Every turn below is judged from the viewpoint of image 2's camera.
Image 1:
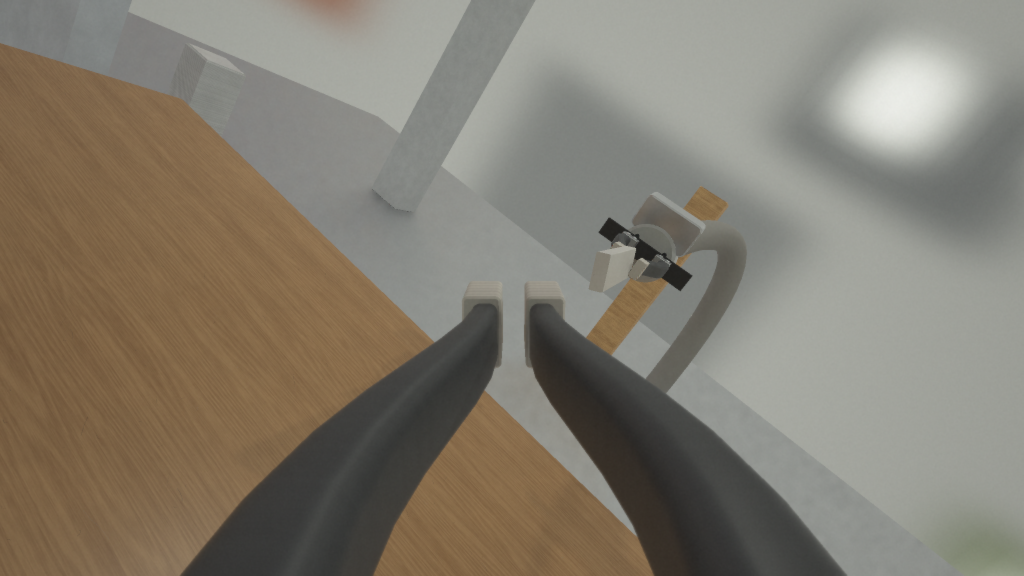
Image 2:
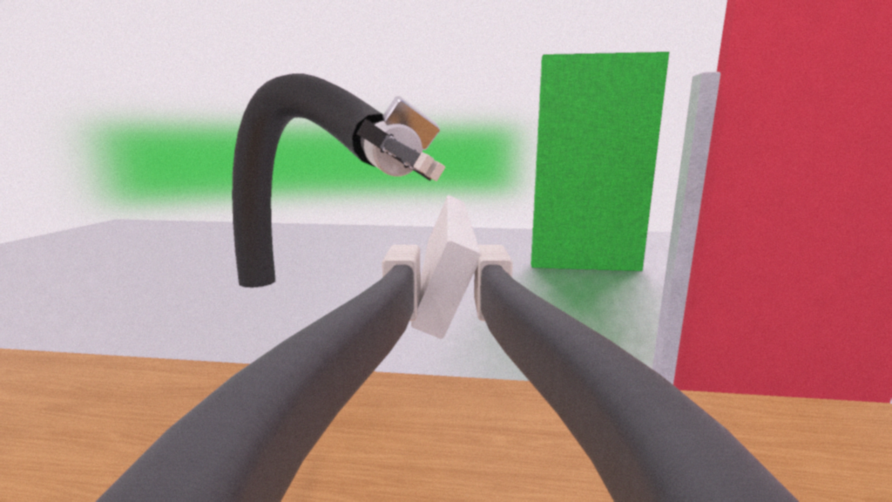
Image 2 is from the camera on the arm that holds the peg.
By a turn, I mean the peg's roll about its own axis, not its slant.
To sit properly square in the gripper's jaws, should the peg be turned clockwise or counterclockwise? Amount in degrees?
Counterclockwise, 23 degrees
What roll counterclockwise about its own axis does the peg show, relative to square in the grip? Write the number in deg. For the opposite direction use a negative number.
-23
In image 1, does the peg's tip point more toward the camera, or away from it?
Toward
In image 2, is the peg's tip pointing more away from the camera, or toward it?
Away
